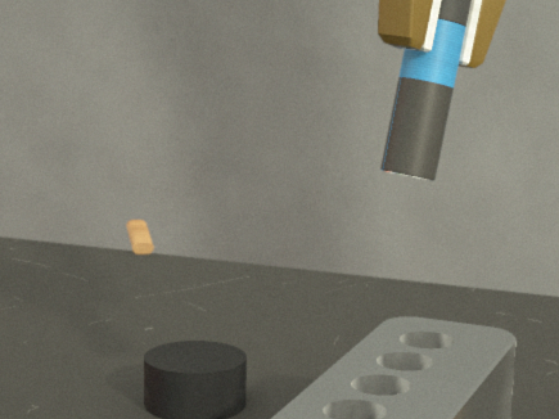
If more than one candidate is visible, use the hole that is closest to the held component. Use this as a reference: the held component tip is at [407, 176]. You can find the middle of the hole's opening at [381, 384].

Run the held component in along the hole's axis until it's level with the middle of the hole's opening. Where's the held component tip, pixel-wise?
[398, 387]

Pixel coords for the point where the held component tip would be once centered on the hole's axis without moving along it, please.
[390, 174]

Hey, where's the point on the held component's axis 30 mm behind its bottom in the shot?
[439, 18]

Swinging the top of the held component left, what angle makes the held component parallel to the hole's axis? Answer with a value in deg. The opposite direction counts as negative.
+9

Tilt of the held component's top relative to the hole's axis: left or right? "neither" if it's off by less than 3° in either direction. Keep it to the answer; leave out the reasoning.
right

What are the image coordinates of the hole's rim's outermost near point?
[380, 395]

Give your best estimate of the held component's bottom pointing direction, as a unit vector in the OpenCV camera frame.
[-0.20, 0.98, 0.07]

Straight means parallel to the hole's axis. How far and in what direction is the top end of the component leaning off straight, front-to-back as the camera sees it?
12° away from the camera

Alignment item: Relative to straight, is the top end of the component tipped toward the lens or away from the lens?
The top end is tipped 12° away from the lens.

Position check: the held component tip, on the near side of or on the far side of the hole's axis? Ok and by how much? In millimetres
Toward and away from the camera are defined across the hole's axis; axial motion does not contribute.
near side, 1 mm

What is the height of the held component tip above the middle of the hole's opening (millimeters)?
42 mm

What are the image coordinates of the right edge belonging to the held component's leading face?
[433, 181]

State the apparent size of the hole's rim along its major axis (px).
61 px

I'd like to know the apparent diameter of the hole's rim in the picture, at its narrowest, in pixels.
20 px
